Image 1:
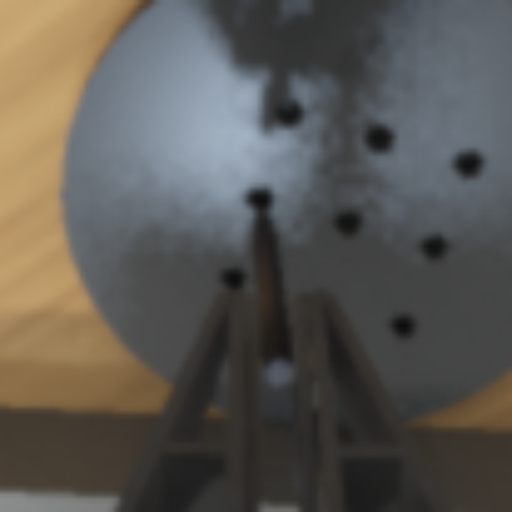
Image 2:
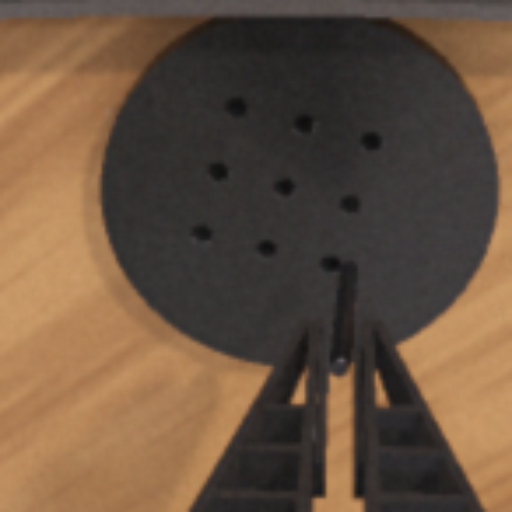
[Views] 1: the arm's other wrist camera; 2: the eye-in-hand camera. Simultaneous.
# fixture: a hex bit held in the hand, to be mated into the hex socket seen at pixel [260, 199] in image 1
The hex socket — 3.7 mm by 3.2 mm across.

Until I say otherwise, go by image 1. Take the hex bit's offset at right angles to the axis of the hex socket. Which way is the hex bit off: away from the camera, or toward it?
toward
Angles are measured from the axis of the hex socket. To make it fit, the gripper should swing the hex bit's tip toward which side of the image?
Right
